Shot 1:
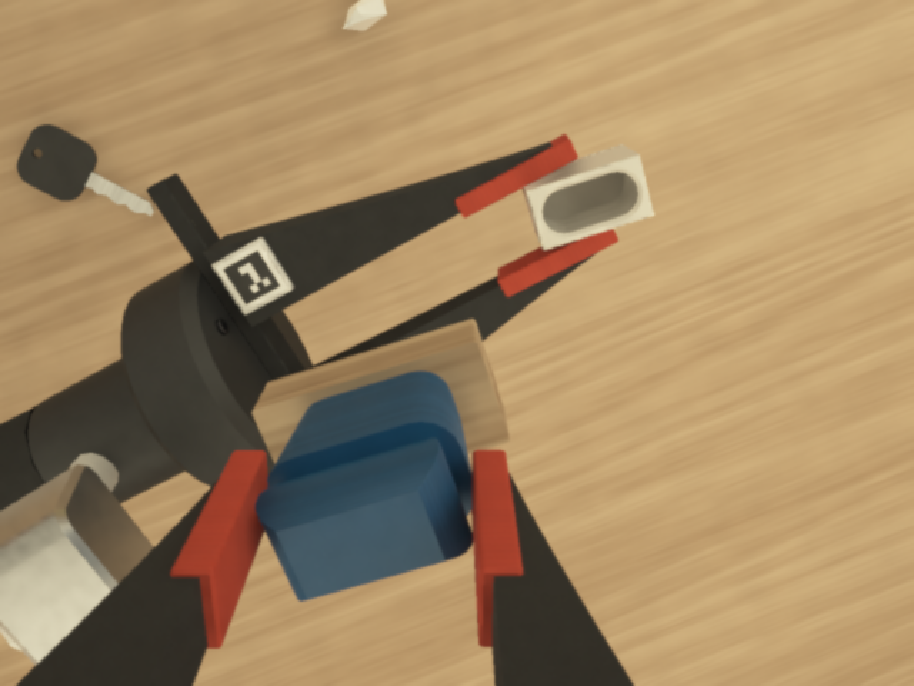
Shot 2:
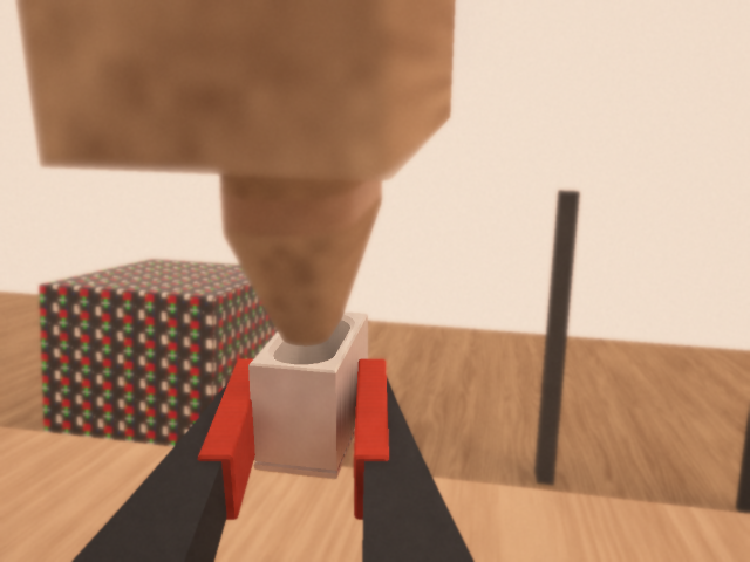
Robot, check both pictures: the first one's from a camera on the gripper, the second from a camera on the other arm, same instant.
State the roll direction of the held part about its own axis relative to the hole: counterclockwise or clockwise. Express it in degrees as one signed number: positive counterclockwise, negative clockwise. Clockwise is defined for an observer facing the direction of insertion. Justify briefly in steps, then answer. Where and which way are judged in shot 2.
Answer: Across its tip, its midline runs from x=291, y=324 to x=335, y=327
Matched to the hole, that would run from x=291, y=324 to x=335, y=327
So it's rolled about 0°
Answer: 0

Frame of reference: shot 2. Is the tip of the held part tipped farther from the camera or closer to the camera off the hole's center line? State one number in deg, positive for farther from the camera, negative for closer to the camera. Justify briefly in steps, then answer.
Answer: Tip at x=313, y=325
20 mm back along its center line: x=309, y=137
If it were straight, that would be at x=309, y=137
The difference has a component of 0.0 px closer to the camera
At about 1.11 px/mm, that's 0.0 / 1.11 = 0.0 mm
Its tail end leans asin(0.0 / 20) = 0° that way
Answer: 0

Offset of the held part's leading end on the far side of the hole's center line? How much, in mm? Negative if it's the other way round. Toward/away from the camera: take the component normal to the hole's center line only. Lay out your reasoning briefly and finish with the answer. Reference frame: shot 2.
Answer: Shot 2: tip at x=313, y=325, hole at x=313, y=335
Shot 1: tip at x=392, y=364, hole at x=590, y=203
Let g be the gap along the axis, d the offset away from shot 2's camera, and s the offset to the right in shot 2
s ≈ 0.0 mm
In shot 2 it looks 1.1 mm out along the axis: 0.92 g + 0.39 d = 1.1
In shot 1 it looks -62.3 mm across the axis (right is positive): 0.99 d - 0.16 s = -62.3
Solving: g = 27.9 mm, d = -62.9 mm
Answer: -62.9

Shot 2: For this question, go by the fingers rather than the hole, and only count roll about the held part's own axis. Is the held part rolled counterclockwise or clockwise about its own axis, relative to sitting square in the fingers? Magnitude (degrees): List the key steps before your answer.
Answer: Across its tip, its midline runs from x=291, y=324 to x=335, y=327
Square in the fingers, that would run from x=294, y=321 to x=333, y=330
So it's rolled about 18° counterclockwise
Answer: 18 deg counterclockwise
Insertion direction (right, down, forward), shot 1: [-0.01, -0.34, 0.94]
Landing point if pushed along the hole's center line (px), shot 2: x=318, y=539
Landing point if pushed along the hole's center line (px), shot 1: x=398, y=328
